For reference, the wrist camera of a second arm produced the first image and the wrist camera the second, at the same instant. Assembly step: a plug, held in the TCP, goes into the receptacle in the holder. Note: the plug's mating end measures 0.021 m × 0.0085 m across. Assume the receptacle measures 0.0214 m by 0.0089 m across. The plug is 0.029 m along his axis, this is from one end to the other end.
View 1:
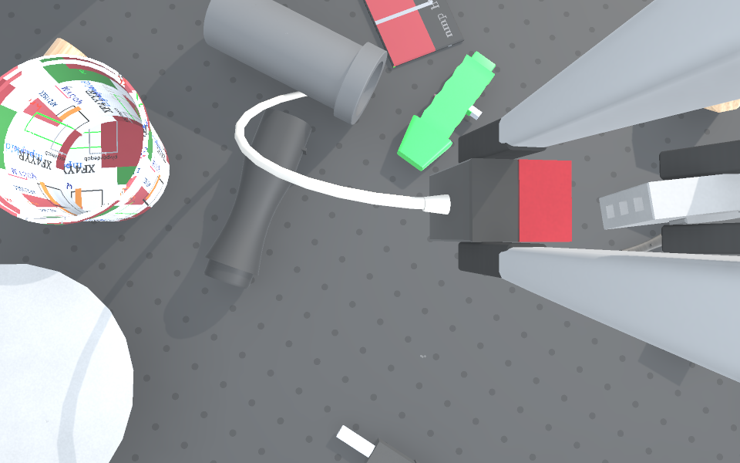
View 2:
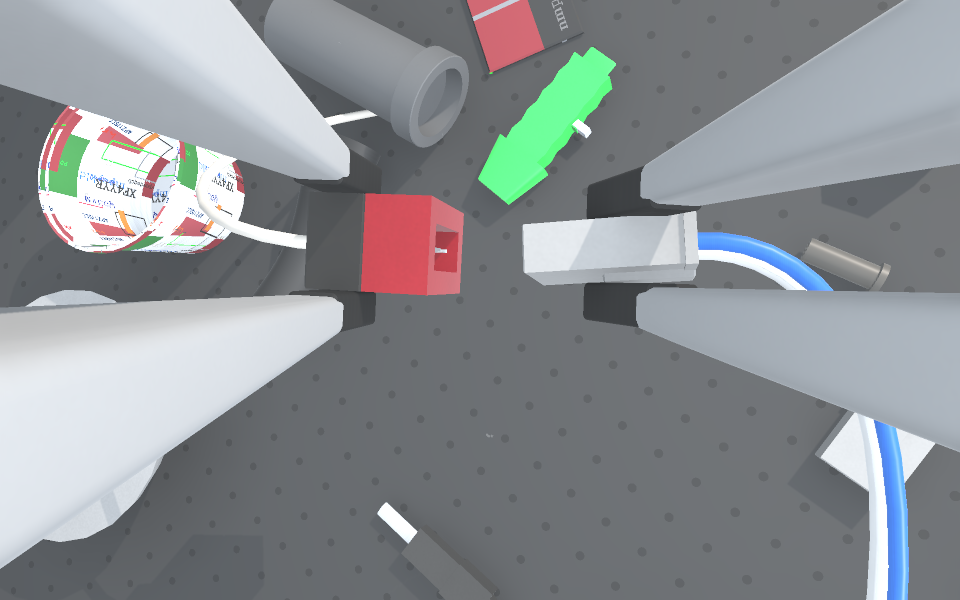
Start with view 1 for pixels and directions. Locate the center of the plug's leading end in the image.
(623, 207)
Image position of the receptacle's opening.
(537, 205)
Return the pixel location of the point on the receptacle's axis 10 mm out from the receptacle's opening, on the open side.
(573, 205)
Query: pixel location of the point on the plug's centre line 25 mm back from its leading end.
(718, 197)
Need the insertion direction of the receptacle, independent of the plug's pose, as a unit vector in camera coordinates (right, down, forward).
[-0.98, 0.00, -0.18]
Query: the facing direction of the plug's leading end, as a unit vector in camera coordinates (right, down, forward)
[-0.99, 0.11, -0.10]
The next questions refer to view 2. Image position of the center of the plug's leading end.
(532, 257)
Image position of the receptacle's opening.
(447, 250)
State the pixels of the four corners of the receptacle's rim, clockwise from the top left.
(436, 223), (458, 232), (456, 272), (433, 270)
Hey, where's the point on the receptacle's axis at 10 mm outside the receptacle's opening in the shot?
(495, 252)
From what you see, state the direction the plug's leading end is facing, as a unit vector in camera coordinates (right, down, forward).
[-0.97, 0.05, 0.24]
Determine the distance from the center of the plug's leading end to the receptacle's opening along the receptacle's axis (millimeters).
18.3 mm
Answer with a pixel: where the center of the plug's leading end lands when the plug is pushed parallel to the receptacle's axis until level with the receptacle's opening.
(438, 252)
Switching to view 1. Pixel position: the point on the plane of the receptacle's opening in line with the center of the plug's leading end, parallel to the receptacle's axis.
(554, 207)
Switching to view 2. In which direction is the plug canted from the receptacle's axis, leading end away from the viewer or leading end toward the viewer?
away
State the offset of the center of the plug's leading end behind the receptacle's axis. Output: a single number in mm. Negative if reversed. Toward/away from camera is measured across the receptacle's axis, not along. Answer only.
-8.2
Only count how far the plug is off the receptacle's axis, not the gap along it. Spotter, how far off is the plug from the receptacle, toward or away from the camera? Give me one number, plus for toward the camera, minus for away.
+8.2 mm
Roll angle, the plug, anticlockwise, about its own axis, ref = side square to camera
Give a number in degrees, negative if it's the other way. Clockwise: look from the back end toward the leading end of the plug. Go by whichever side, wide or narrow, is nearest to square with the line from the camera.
-9
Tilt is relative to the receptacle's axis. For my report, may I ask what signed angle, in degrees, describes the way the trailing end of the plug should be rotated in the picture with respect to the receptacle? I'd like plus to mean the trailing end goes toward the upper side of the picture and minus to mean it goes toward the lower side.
-6°
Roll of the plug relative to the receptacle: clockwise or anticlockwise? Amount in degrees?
clockwise, 6 deg
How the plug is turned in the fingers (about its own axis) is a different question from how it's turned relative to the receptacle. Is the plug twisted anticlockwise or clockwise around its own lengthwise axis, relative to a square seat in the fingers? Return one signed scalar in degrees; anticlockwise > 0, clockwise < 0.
-5
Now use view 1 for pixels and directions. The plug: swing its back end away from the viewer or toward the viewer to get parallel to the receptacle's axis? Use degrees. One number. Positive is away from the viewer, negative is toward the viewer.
4
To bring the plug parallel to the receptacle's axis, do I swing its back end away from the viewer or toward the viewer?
away
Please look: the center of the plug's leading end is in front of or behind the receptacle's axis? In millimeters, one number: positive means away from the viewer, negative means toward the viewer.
-8.2
